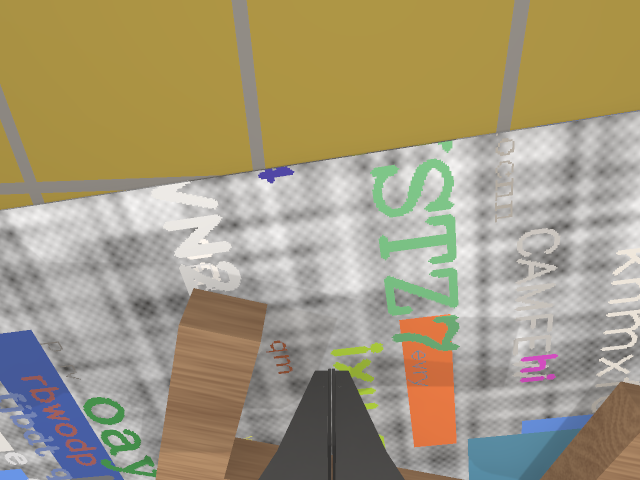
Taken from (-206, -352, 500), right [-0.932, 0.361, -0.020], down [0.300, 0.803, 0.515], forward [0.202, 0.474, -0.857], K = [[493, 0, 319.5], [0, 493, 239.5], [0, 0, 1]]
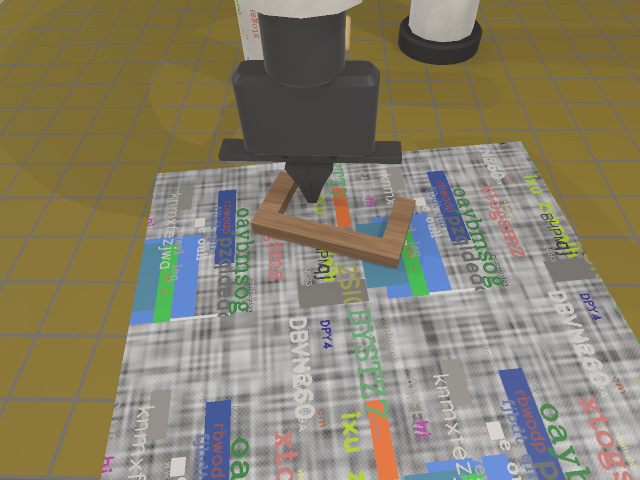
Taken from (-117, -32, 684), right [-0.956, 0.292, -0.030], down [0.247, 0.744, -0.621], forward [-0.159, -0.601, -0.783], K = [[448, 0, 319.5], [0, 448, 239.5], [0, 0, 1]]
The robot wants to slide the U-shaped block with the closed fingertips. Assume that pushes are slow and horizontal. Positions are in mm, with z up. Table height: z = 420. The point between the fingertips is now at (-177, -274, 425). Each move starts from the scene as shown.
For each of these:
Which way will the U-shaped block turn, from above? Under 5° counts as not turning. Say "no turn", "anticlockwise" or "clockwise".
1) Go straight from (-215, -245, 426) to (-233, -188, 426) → clockwise
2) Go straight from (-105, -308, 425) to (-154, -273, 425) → no turn
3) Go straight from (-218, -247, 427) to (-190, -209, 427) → clockwise
